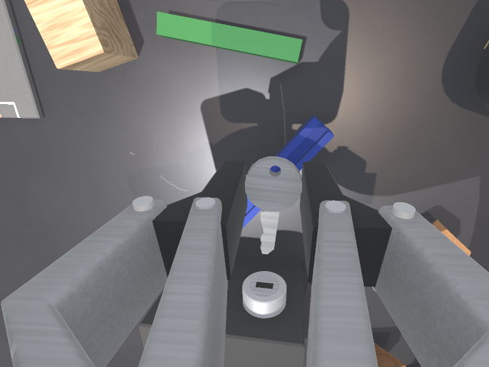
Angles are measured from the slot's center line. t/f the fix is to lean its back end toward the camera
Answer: false

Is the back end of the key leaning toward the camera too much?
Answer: Yes

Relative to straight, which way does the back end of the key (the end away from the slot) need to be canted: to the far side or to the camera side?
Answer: Far side

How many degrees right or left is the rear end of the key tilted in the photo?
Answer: 5° right.

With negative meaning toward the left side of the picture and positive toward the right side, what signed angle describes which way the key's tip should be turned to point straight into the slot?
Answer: +5°
